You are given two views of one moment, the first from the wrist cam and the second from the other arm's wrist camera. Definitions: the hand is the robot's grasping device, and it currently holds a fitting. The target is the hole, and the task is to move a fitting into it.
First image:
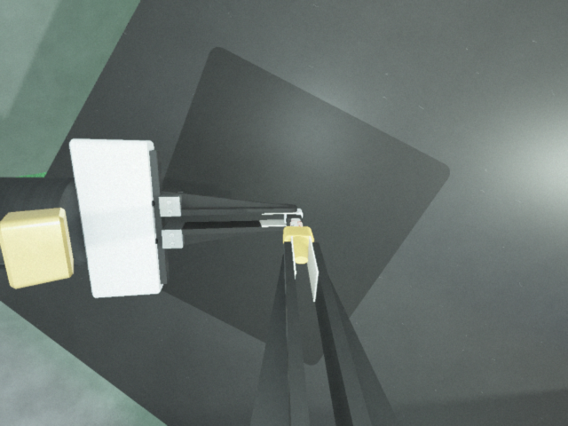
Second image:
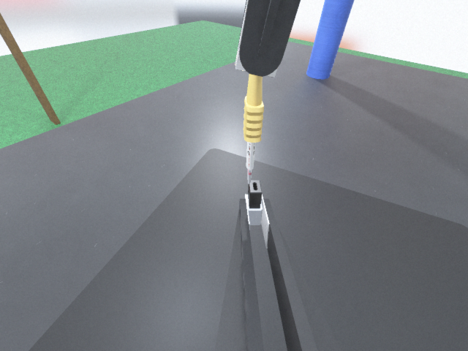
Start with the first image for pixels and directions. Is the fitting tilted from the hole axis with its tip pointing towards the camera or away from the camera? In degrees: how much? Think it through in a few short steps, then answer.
If it were straight, the fitting would be seen about 17° from end-on
It's seen about 16° from end-on
Its rear end leans 17 - 16 = 1° towards the camera, so its tip points away from the camera
Answer: 1° away
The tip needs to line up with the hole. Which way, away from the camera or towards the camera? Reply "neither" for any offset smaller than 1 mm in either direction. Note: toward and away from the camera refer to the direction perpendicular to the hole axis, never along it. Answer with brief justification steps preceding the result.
The first image: tip at (295, 218), hole at (294, 222)
The second image: tip at (248, 181), hole at (255, 186)
Let g be the gap along the axis, d the offset away from the first image's camera, and s the offset to the right in the first image
s ≈ 1.5 mm
In the first image it looks -3.1 mm out along the axis: 0.3 g + 0.95 d - 0.01 s = -3.1
In the second image it looks 2.6 mm out along the axis: 0.79 g + 0.25 d + 0.56 s = 2.6
Solving: g = 3.6 mm, d = -4.4 mm
Answer: away
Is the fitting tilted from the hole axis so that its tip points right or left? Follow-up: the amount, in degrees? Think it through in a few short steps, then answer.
Tip at (295, 218)
50 mm back along its center line: (298, 238)
If it were straight, that would be at (300, 238)
The difference has a component of 2.4 px left
At about 1.41 px/mm, that's 2.4 / 1.41 = 1.7 mm
Its rear end leans asin(1.7 / 50) = 2° that way, so its tip points right
Answer: 2° right
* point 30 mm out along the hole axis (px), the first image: (297, 233)
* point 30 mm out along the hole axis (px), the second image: (258, 148)
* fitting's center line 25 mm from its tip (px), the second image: (250, 150)
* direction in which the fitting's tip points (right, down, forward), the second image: [0.00, 0.80, 0.60]
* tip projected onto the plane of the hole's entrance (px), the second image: (248, 185)
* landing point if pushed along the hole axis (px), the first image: (295, 217)
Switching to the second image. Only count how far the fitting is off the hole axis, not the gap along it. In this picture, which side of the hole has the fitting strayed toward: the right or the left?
It has strayed toward the left.
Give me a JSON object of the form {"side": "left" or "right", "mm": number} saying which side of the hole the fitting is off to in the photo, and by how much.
{"side": "left", "mm": 4.6}
